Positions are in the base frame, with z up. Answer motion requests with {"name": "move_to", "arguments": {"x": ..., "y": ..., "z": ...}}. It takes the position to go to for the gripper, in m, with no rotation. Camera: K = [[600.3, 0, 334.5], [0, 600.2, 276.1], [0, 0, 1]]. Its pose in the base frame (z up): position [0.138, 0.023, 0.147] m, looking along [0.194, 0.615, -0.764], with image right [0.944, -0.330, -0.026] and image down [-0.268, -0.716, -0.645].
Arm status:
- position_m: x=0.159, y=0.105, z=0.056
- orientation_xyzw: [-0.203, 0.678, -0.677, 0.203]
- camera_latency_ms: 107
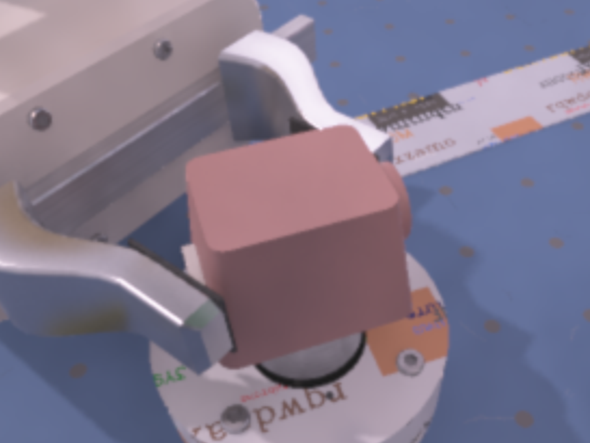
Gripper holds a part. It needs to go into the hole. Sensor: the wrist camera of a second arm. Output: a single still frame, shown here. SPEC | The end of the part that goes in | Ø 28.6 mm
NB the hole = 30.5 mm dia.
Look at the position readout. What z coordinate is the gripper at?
0.056

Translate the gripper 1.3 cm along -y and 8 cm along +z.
{"name": "move_to", "arguments": {"x": 0.159, "y": 0.092, "z": 0.136}}
